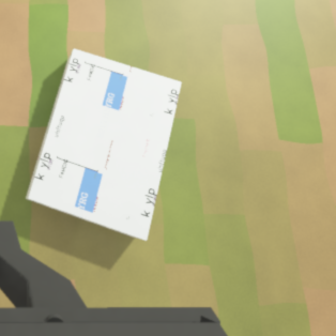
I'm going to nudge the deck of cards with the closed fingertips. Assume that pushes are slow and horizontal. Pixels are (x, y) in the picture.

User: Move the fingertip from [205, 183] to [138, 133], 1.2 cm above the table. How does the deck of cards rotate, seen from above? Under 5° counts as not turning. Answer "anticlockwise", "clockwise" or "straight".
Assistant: anticlockwise
